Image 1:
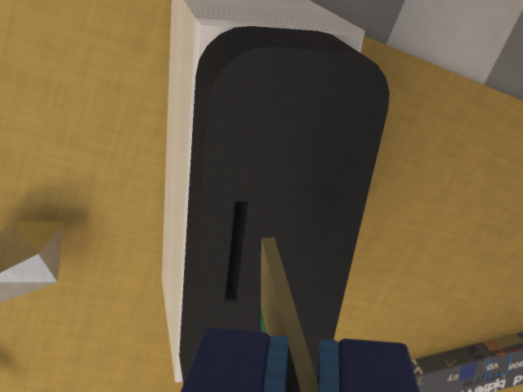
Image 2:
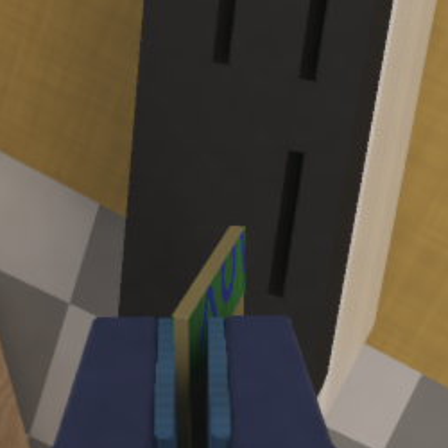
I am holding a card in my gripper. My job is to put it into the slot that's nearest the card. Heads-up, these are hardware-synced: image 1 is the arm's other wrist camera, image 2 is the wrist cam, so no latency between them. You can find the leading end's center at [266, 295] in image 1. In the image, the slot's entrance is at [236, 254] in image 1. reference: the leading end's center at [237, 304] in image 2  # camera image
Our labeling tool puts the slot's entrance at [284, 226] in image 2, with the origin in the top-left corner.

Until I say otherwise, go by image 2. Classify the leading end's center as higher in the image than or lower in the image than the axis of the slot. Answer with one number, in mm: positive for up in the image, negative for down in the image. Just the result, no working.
-5.2
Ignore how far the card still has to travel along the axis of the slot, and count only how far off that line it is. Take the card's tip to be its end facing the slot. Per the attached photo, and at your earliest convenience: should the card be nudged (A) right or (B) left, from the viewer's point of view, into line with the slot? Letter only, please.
A
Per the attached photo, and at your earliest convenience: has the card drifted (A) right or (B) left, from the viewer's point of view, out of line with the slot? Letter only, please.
B
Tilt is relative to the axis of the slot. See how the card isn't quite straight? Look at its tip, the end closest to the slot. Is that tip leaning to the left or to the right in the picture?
Left
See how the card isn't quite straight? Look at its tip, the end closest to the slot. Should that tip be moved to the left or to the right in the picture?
Right
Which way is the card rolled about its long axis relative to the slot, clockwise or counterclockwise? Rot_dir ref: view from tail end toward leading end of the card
counterclockwise
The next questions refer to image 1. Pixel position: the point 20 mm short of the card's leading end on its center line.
[288, 389]
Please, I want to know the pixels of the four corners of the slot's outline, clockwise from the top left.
[236, 202], [248, 202], [236, 300], [225, 300]
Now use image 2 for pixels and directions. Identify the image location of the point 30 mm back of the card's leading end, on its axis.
[185, 399]
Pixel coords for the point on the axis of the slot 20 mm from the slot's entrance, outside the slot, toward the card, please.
[246, 271]
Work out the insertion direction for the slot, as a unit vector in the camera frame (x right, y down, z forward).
[0.33, -0.40, 0.85]
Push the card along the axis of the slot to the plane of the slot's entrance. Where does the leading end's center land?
[275, 256]
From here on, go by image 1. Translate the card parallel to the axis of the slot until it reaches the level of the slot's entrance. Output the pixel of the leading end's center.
[242, 232]
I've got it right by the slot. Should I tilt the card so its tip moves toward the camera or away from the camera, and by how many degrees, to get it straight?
Tip toward the camera, 2°
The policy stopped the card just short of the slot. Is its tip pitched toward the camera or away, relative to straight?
Its tip is pitched away from the camera.
